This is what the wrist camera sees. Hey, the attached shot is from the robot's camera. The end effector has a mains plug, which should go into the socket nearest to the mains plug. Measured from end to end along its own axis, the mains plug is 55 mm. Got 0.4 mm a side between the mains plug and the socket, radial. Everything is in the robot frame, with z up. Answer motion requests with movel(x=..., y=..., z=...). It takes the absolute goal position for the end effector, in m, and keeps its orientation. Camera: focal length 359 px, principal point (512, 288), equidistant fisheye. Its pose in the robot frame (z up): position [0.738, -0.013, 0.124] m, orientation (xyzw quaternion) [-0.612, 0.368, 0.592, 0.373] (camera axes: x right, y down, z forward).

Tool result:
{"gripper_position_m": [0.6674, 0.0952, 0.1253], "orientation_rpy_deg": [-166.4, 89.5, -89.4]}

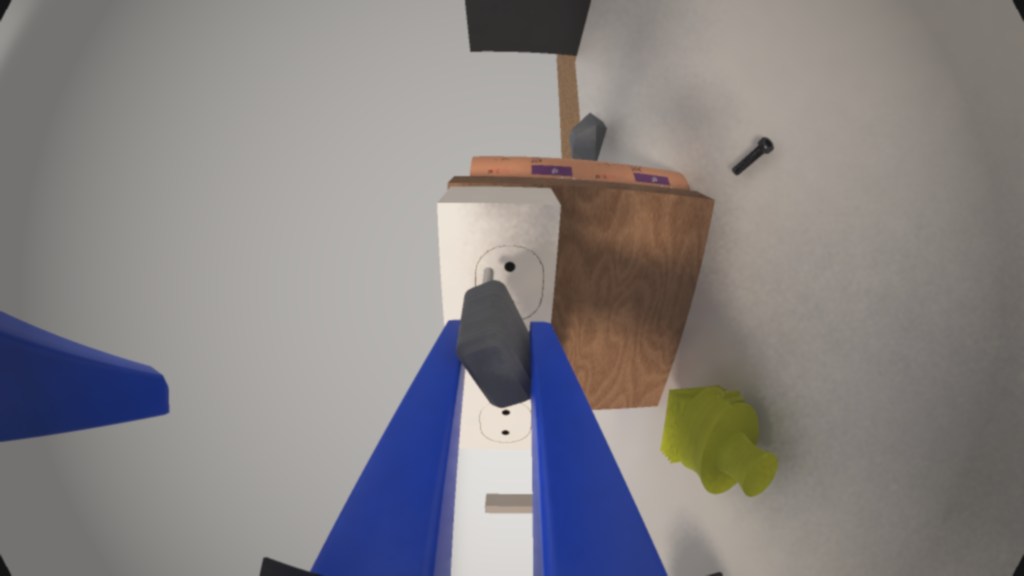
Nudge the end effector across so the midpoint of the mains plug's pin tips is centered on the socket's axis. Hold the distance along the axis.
movel(x=0.6633, y=0.0952, z=0.1202)
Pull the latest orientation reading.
[-166.4, 89.5, -89.4]
